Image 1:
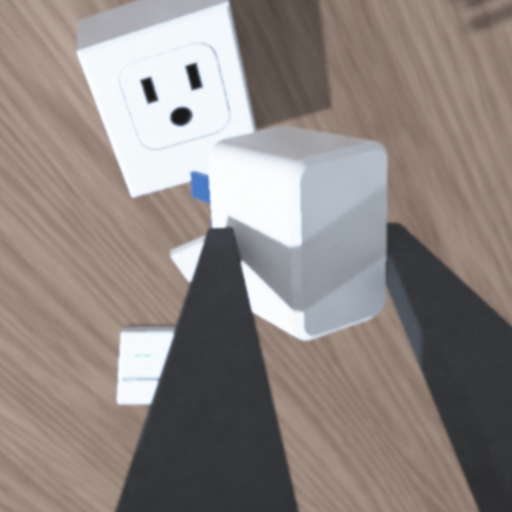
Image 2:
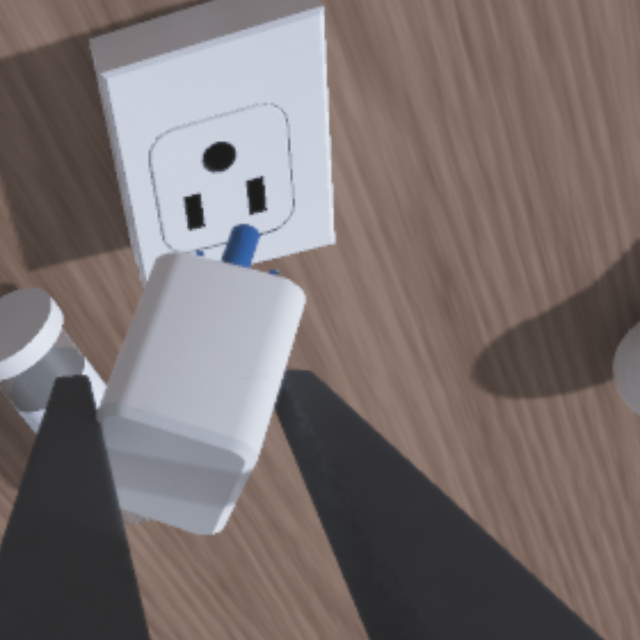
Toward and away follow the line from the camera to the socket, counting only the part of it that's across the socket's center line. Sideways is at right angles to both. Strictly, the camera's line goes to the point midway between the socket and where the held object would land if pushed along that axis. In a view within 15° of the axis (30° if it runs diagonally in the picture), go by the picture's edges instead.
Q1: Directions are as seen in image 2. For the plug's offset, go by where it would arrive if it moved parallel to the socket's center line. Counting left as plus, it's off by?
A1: 2.3 mm
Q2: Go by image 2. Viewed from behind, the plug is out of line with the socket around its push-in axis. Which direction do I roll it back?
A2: Counterclockwise
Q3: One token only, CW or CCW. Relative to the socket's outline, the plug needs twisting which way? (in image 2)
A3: CCW
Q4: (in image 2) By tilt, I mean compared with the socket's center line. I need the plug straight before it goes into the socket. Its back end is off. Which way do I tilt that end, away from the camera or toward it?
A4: Toward the camera.
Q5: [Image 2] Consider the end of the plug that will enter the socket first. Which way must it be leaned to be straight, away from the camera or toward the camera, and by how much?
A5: Away from the camera, 9°
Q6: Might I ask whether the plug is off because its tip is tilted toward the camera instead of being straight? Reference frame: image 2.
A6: Yes
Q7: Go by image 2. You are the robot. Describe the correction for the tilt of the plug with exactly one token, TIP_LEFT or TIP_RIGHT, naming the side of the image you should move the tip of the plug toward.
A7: TIP_LEFT
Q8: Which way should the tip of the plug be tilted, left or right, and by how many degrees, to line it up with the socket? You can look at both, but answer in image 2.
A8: Left, 32 degrees
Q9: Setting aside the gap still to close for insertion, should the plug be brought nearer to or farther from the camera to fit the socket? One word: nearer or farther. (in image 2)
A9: farther
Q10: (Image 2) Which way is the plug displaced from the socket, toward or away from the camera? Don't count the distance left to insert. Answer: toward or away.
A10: toward
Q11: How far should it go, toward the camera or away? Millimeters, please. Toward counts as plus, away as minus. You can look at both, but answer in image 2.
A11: -8.4 mm
